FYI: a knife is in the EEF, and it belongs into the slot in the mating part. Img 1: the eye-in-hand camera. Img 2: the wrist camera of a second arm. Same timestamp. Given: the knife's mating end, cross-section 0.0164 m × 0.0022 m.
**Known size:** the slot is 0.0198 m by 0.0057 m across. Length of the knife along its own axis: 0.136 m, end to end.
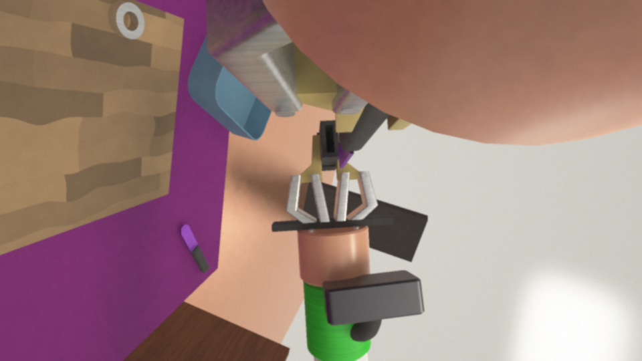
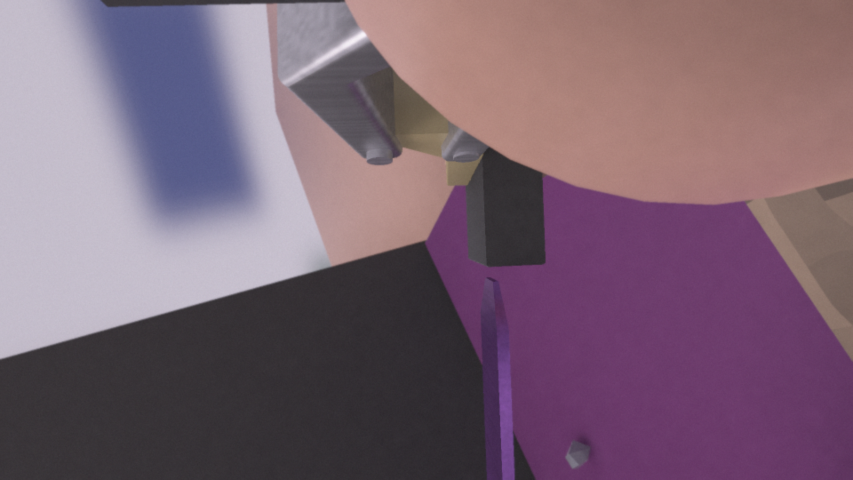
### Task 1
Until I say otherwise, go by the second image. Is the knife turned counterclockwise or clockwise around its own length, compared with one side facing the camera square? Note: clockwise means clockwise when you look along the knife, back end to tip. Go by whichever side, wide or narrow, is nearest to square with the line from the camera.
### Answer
clockwise
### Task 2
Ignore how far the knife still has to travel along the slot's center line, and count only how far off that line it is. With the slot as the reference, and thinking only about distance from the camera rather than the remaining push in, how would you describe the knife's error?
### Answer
Closer to the camera than the target
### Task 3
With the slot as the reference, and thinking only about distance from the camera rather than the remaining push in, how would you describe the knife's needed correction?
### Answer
Further from the camera
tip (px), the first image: (339, 158)
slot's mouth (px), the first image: (329, 138)
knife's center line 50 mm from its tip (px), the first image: (348, 142)
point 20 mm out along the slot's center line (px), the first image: (331, 131)
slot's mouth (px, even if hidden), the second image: (502, 261)
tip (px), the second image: (491, 279)
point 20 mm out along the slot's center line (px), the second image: (505, 345)
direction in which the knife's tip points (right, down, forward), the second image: [-0.04, -1.00, -0.01]
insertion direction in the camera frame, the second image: [-0.04, -1.00, -0.01]
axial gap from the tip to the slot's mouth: 2.4 mm
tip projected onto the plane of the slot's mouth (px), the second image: (491, 267)
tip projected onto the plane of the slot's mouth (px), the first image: (339, 158)
